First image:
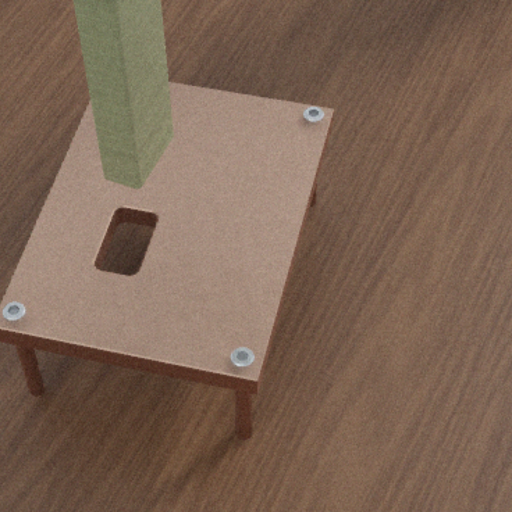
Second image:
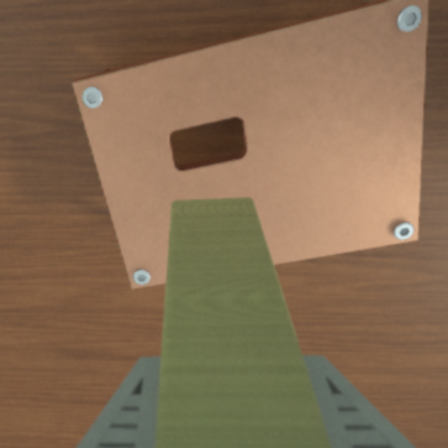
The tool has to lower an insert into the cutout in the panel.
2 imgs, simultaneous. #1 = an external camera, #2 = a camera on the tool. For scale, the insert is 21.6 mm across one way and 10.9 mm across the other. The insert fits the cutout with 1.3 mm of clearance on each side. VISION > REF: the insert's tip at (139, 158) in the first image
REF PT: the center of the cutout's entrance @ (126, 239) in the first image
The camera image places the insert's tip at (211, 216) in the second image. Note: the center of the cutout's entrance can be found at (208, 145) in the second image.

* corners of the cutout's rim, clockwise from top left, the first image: (116, 205), (159, 212), (136, 276), (91, 267)
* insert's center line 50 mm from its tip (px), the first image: (119, 9)
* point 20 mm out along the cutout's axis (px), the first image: (119, 195)
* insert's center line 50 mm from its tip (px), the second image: (223, 321)
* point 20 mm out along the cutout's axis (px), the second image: (210, 164)
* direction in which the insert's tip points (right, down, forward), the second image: [0.07, -0.52, 0.85]
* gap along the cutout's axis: 38.9 mm
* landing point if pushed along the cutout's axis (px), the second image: (206, 170)
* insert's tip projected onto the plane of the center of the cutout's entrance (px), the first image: (150, 249)
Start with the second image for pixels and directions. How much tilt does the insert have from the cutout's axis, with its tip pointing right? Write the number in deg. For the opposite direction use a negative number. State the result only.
0.0
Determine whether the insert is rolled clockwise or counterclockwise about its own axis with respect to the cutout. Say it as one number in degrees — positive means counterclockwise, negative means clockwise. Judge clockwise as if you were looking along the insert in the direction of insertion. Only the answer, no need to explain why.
-9.7
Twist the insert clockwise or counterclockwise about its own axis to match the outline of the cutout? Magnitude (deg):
counterclockwise, 9.7°
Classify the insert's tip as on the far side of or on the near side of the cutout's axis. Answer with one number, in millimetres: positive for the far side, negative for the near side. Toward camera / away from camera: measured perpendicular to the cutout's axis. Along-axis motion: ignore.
8.1
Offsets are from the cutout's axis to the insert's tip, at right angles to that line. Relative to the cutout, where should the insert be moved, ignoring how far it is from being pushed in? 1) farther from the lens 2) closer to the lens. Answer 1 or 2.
2
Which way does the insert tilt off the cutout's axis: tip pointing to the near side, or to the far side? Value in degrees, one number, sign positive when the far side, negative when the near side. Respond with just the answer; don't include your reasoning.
0.6
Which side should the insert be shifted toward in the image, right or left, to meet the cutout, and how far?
Right, 1.4 mm
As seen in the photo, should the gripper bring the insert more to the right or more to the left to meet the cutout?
It should bring it more to the right.
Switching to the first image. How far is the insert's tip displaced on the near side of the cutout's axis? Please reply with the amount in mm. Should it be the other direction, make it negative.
4.8
